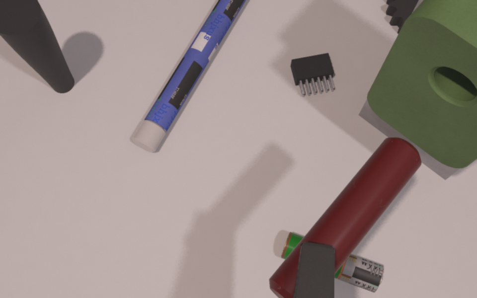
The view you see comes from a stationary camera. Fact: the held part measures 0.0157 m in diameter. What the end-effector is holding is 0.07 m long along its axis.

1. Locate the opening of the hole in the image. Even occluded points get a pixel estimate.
[452, 87]
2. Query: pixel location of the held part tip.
[405, 148]
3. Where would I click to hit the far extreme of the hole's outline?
[444, 97]
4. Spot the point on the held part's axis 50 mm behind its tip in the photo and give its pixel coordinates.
[320, 253]
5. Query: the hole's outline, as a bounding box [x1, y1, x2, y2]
[431, 69, 474, 104]
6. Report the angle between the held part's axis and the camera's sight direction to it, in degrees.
64°
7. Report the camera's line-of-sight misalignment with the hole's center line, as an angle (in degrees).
57°
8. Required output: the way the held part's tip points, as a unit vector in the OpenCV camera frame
[0.65, -0.71, 0.25]
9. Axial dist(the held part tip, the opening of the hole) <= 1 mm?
No
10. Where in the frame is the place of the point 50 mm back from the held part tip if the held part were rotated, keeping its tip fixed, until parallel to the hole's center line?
[320, 253]
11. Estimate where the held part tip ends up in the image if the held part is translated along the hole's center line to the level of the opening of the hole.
[454, 88]
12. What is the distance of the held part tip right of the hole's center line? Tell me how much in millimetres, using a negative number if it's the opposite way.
0.9
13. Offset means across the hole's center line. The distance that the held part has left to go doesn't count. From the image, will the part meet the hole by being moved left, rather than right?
Yes
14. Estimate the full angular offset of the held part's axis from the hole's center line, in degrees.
0°
